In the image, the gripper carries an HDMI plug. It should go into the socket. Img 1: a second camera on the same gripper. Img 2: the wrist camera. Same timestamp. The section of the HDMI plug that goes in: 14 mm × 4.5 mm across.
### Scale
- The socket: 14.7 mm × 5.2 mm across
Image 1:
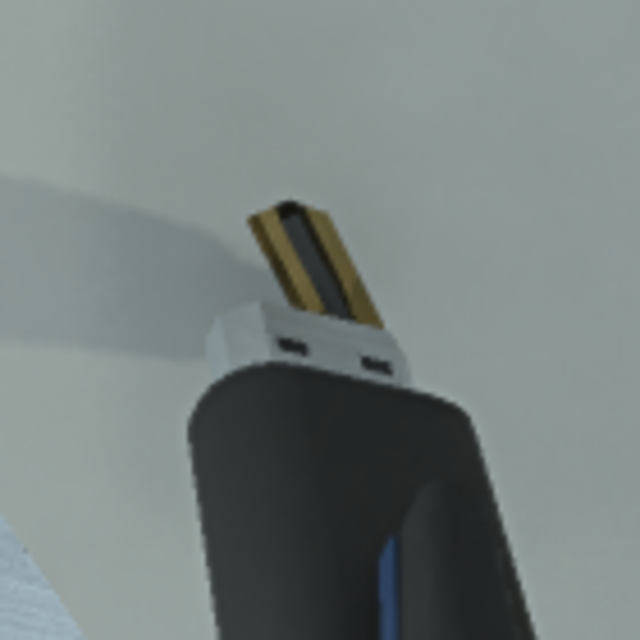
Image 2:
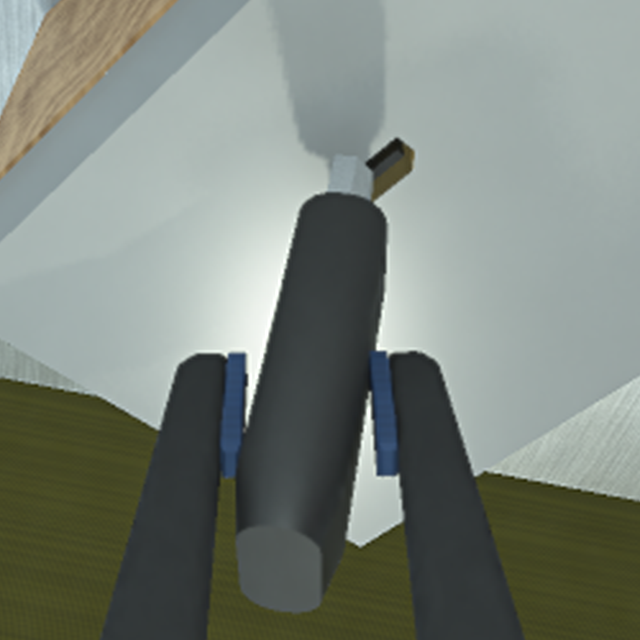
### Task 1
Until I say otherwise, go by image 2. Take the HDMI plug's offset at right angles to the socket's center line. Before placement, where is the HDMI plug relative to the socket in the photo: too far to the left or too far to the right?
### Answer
It's too far to the left.
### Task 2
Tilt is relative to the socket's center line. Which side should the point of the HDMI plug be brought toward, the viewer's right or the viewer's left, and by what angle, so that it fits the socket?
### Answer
The viewer's left, 10°
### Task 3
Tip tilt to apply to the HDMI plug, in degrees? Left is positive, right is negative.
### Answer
+10°
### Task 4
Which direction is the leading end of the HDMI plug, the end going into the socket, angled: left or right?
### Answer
right
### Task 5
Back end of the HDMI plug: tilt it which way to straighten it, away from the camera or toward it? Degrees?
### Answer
Toward the camera, 3°
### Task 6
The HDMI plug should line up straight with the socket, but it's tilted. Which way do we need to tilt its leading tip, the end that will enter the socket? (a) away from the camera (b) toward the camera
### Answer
a
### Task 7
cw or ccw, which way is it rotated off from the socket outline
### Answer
ccw
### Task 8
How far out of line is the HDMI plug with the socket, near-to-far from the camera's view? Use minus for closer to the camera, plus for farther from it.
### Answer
-0.8 mm
